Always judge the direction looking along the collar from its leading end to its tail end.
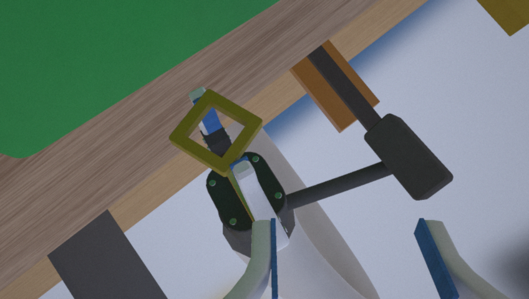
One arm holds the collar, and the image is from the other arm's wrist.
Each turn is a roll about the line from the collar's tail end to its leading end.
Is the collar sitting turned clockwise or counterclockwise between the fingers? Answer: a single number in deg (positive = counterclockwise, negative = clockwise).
28
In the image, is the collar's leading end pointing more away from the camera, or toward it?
Toward
